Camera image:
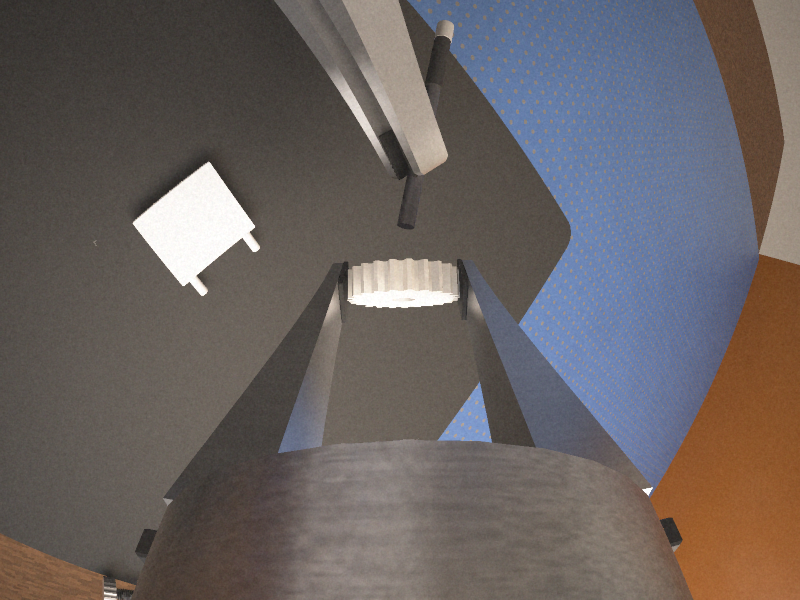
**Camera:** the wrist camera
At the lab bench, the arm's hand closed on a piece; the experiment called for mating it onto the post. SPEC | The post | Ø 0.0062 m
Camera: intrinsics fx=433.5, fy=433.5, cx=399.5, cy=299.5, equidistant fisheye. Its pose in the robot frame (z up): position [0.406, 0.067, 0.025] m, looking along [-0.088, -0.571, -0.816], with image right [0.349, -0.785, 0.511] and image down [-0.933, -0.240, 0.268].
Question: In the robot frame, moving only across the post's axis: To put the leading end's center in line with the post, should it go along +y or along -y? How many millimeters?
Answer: +y, 4.1 mm

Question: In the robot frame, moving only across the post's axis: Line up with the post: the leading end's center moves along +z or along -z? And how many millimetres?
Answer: +z, 2.1 mm

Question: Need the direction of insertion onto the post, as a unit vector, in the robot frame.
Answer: [0.96, 0.00, -0.29]

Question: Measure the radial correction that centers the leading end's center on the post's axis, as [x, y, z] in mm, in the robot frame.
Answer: [0.6, 4.1, 2.1]

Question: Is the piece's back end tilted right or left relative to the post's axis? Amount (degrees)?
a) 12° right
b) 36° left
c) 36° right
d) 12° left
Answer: a

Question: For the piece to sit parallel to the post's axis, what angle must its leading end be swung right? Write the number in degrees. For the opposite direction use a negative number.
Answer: 12

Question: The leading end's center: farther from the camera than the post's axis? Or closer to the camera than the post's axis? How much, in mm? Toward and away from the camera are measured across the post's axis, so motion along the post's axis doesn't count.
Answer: Farther, 4.1 mm

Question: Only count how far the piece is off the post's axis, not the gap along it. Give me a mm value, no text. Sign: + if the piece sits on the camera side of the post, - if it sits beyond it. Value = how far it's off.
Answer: -4.1

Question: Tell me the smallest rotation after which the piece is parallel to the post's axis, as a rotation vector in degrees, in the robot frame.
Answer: [-3, -7, -9]

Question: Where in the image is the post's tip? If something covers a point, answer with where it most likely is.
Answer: (405, 226)

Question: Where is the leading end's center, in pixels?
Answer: (402, 272)

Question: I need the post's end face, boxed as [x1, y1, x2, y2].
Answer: [397, 223, 414, 229]

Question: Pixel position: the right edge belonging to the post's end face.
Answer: (414, 228)

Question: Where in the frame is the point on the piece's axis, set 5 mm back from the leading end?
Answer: (403, 286)

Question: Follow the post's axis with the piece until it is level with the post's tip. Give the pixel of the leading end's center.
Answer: (410, 230)

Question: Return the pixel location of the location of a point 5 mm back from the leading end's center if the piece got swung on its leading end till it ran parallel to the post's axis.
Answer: (400, 285)

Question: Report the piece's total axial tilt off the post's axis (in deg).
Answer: 12°
